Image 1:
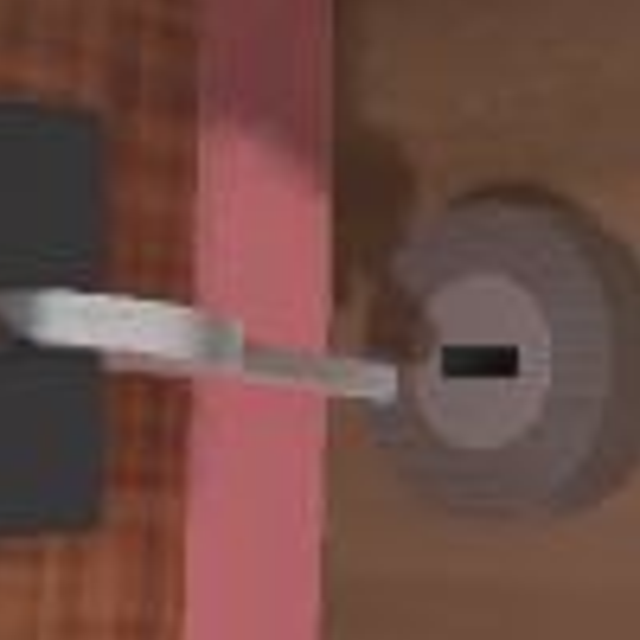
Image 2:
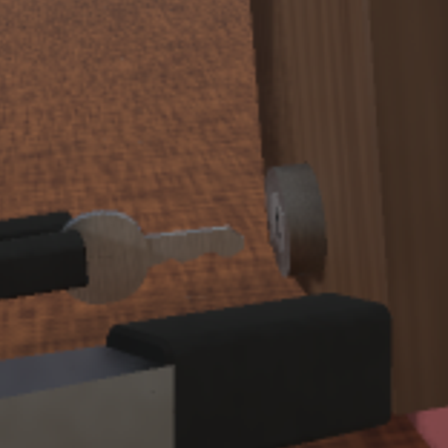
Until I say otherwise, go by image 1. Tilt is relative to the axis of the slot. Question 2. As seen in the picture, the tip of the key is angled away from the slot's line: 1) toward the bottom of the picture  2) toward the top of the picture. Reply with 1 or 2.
1

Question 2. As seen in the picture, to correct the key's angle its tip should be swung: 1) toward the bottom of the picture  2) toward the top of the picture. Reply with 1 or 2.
2

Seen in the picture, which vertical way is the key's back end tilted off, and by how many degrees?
Up, 4°

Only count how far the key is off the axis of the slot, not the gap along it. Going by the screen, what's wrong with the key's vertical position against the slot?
It's low

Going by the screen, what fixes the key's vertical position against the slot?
Bring it higher

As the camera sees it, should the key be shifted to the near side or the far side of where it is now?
the near side

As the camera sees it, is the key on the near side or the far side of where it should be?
the far side

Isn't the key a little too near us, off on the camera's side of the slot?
No
